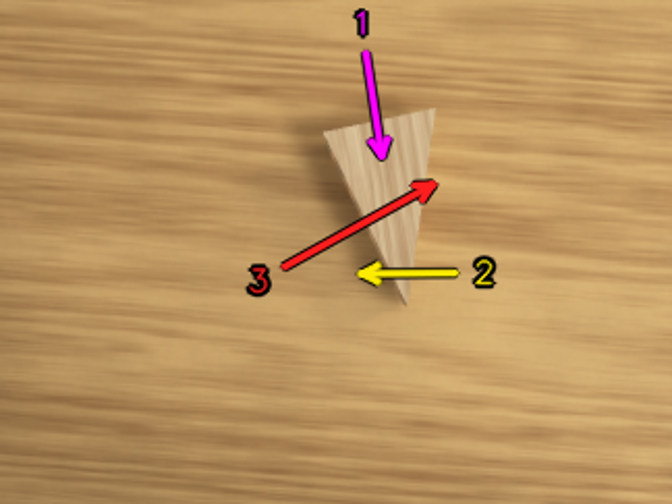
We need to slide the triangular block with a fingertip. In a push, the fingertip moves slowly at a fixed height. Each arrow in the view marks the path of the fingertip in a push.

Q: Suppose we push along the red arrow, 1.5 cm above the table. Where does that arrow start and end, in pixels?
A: From (284, 266) to (432, 184)

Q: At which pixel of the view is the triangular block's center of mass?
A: (387, 189)

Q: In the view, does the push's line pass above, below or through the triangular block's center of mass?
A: Below it

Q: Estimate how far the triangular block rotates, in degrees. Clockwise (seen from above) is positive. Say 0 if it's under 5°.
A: -57
